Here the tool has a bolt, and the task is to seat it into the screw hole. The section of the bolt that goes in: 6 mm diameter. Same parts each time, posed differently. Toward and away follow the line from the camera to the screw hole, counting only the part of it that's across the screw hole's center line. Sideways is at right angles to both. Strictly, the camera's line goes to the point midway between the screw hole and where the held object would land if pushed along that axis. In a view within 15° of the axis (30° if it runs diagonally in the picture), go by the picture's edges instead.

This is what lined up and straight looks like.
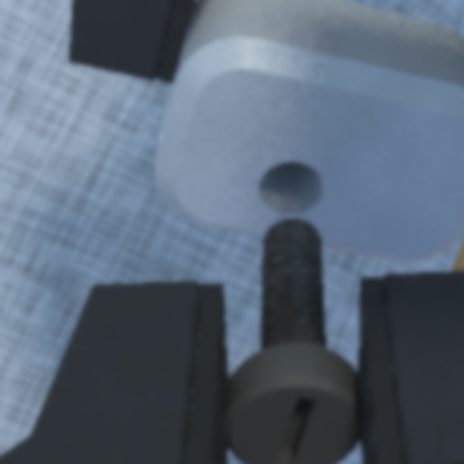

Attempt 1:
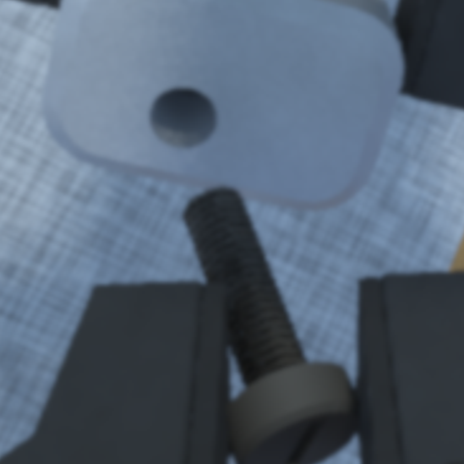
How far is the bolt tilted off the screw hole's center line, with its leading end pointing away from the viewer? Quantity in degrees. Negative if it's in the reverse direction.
-24
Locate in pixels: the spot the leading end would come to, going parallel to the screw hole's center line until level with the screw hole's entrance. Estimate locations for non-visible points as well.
(218, 155)
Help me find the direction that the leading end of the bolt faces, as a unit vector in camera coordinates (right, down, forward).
[-0.42, -0.72, 0.56]

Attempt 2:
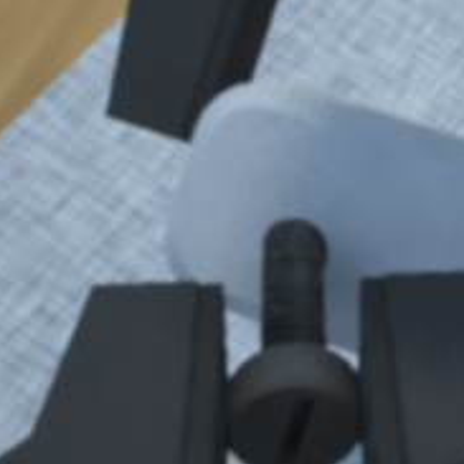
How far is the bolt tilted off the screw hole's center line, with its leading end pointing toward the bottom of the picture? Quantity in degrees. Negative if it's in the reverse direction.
-29
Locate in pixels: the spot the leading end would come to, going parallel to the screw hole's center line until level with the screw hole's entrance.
(295, 237)
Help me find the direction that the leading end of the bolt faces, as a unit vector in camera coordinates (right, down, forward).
[-0.14, -0.49, 0.86]

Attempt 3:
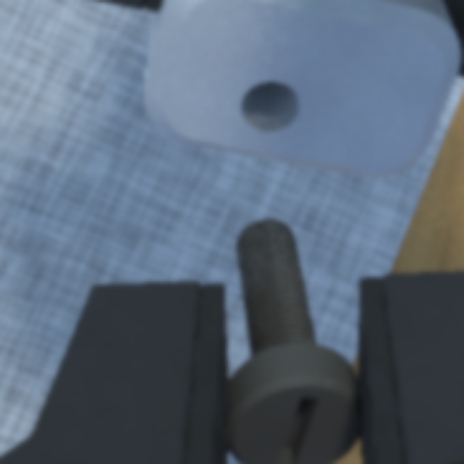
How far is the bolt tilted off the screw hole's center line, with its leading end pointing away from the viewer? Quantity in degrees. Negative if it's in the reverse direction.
0
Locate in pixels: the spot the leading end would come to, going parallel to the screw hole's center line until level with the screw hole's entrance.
(256, 115)
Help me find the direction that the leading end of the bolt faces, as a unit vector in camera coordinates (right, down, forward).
[-0.25, -0.49, 0.83]

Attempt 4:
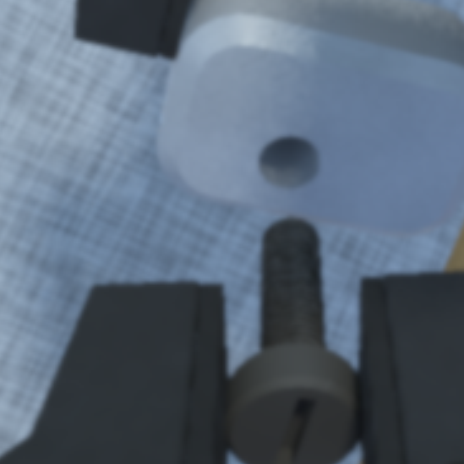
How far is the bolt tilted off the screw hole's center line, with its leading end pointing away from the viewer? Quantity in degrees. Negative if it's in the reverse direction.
0
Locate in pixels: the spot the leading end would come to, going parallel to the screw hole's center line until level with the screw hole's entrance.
(289, 164)
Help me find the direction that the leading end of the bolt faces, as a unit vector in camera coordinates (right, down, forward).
[-0.15, -0.50, 0.85]

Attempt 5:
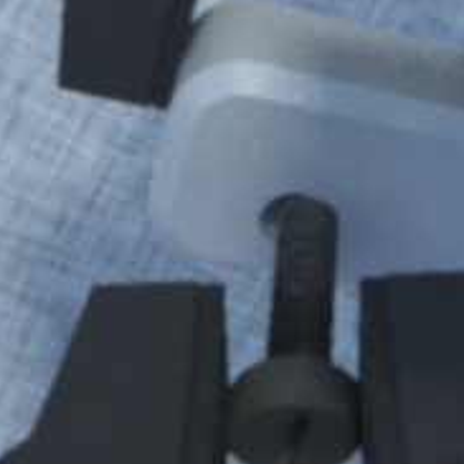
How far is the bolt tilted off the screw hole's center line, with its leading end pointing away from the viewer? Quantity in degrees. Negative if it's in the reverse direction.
-10
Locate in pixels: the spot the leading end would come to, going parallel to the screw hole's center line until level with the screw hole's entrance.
(308, 208)
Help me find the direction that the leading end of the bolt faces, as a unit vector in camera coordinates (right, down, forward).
[-0.06, -0.63, 0.78]

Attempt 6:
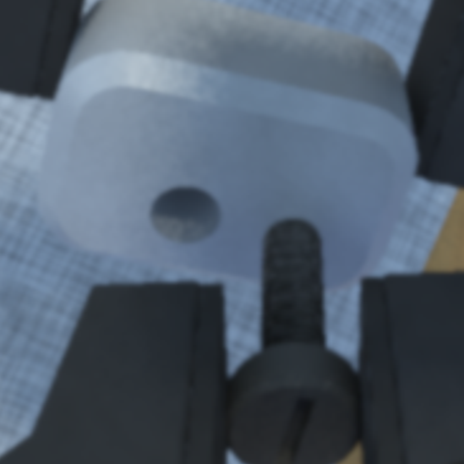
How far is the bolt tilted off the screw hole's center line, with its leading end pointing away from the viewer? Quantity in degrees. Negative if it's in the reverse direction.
0
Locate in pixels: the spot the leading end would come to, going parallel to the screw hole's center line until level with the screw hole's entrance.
(292, 234)
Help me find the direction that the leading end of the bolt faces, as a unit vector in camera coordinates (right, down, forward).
[-0.14, -0.49, 0.86]

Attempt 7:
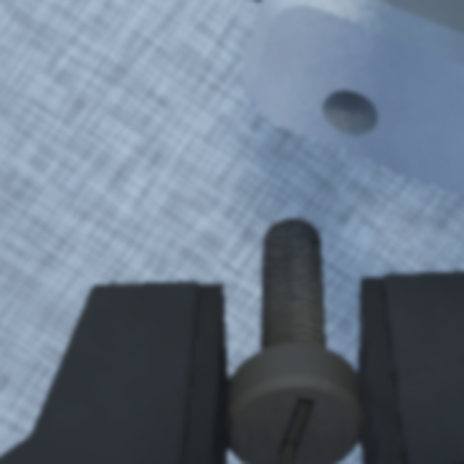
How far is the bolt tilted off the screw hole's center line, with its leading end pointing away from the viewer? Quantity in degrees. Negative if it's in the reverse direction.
15
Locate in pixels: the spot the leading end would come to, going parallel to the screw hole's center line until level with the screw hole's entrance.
(360, 88)
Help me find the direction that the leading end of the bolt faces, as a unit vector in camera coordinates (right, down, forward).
[-0.14, -0.49, 0.86]
